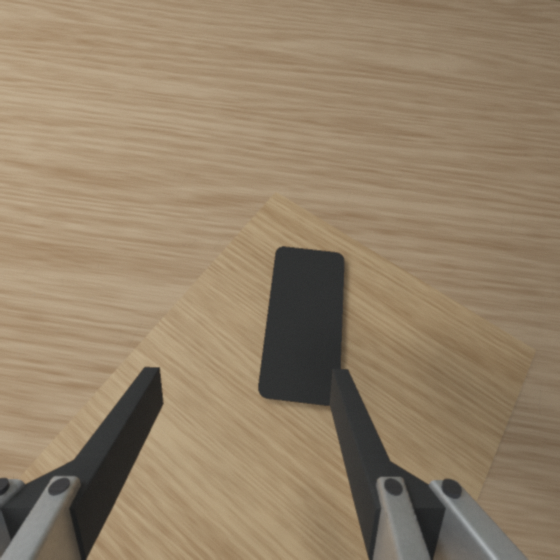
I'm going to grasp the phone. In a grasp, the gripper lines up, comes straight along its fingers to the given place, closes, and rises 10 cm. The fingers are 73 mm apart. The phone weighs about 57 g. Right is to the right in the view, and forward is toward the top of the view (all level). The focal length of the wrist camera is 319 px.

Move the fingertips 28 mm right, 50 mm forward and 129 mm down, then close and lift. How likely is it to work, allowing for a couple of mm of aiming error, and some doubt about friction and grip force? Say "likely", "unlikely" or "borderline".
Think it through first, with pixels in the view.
Open fingertips: (249, 336) and (333, 337)
Their height above the table: -2 mm
Way in: a finger hits the phone at (341, 359).
Answer: unlikely
